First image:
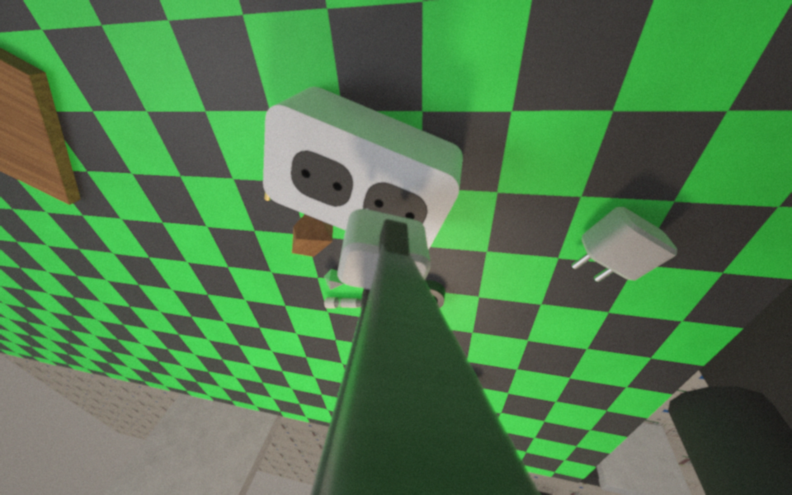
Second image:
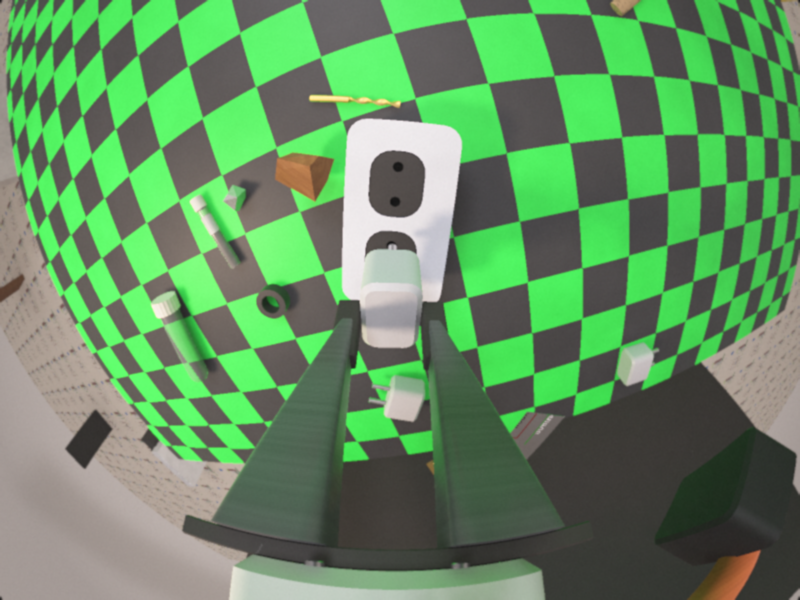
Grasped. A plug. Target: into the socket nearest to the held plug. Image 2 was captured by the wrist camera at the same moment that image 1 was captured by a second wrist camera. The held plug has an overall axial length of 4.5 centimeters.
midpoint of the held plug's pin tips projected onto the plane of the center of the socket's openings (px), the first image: [389, 205]
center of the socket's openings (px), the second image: [390, 261]
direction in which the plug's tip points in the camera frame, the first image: [-0.01, -0.65, 0.76]
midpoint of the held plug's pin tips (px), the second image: [392, 262]
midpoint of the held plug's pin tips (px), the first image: [384, 215]
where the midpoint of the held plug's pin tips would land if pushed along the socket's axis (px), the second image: [393, 255]
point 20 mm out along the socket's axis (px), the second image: [387, 275]

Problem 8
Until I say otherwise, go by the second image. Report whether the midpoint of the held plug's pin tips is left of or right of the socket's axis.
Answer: right

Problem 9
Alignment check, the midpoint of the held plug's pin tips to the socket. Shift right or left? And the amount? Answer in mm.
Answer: left, 1.2 mm
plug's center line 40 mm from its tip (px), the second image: [390, 313]

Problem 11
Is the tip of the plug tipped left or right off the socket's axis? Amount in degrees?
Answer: left, 4°

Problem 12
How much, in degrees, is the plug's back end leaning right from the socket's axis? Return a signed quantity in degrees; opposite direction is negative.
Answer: 4

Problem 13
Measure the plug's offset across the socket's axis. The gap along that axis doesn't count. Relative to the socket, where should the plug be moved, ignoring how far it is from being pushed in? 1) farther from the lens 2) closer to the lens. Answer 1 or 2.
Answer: 1

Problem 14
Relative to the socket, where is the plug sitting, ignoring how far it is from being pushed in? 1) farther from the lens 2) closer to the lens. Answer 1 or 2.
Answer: 2
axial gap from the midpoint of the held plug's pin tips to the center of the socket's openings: 10.7 mm
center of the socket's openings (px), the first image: [394, 209]

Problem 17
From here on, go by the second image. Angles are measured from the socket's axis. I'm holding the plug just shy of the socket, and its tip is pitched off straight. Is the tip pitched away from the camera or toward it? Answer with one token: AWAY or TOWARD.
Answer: TOWARD

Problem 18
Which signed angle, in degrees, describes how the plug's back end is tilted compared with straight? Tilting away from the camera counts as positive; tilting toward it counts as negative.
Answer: +12°
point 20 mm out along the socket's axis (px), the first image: [386, 229]

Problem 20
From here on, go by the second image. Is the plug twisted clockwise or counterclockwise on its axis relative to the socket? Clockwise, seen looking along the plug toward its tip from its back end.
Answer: counterclockwise

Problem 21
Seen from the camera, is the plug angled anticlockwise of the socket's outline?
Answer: Yes

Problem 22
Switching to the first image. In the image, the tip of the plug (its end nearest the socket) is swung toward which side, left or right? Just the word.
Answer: left
